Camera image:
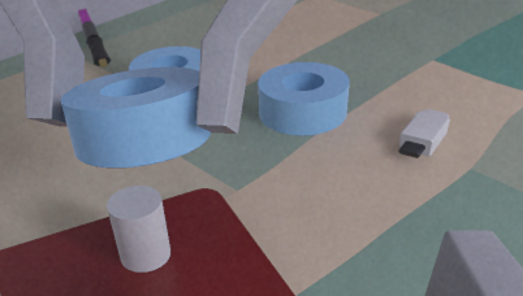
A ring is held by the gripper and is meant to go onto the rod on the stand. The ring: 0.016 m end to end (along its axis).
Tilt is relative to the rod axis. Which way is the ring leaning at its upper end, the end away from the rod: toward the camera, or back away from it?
Back away from it

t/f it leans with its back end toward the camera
false

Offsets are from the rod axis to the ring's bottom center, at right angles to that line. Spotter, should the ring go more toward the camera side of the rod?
Yes

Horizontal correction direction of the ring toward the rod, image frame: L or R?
L

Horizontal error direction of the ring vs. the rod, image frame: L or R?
R
